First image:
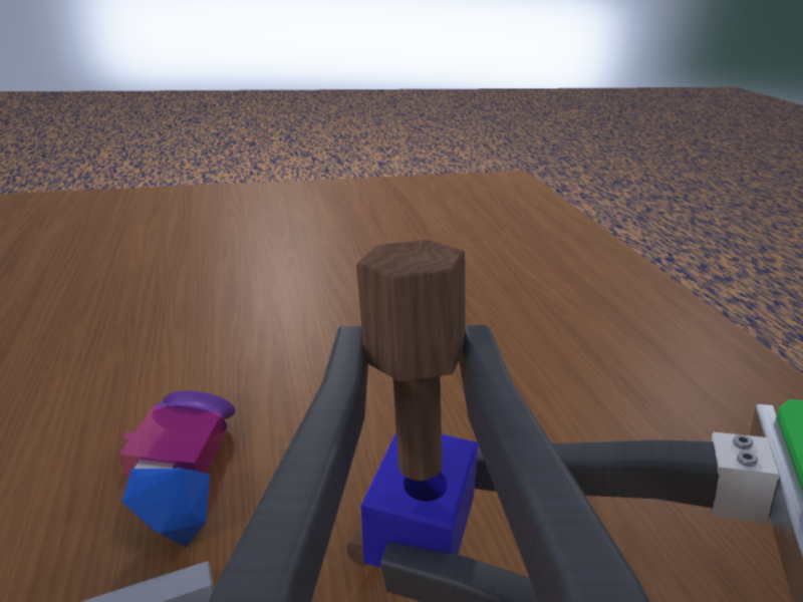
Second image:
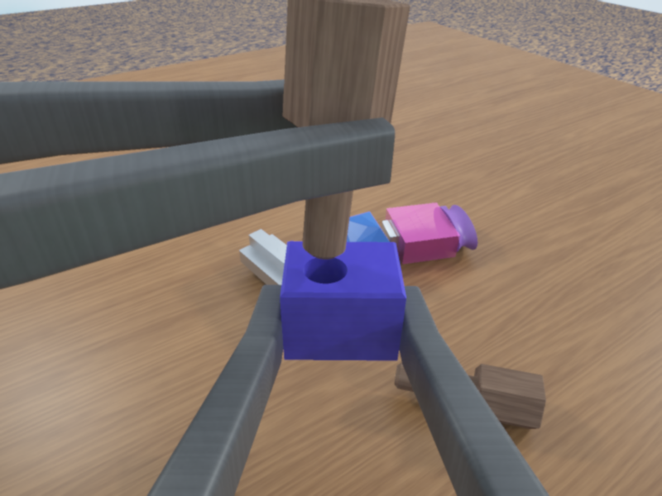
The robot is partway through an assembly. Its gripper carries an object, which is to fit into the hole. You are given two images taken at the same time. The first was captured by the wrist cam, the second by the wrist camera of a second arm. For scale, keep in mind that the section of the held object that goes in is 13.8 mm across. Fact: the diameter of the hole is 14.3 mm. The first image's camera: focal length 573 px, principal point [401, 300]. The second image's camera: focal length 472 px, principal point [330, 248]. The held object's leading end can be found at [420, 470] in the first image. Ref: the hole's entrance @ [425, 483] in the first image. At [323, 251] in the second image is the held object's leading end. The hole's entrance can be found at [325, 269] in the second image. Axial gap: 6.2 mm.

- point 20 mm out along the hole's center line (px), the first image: [426, 437]
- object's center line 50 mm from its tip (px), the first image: [414, 328]
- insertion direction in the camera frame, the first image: [0.00, 0.86, 0.50]
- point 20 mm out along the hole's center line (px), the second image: [325, 216]
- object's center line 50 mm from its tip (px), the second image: [340, 89]
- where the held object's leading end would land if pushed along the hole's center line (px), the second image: [323, 266]
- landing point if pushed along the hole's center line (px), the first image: [420, 483]

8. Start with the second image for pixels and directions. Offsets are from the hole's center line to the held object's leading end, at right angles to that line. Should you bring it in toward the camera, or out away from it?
In toward the camera

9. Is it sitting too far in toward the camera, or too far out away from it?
Too far out away from it

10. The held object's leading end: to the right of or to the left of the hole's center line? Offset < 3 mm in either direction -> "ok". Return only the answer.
ok

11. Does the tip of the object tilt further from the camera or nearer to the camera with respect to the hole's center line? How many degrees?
nearer, 4.4 degrees

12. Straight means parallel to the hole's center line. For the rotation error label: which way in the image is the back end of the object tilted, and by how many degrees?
Right, 4.8°

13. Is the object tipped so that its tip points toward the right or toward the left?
Its tip points toward the left.

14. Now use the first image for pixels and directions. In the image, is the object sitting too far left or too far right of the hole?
Left

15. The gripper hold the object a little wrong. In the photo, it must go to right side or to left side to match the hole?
Right side
